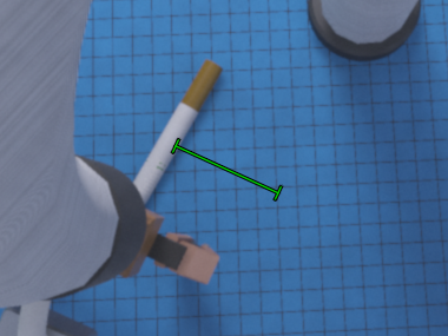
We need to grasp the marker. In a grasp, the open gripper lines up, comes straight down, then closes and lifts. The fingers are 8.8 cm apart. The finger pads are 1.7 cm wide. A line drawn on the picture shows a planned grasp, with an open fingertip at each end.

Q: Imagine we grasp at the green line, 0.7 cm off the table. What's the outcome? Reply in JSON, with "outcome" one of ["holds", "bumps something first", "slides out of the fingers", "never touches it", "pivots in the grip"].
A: {"outcome": "bumps something first"}
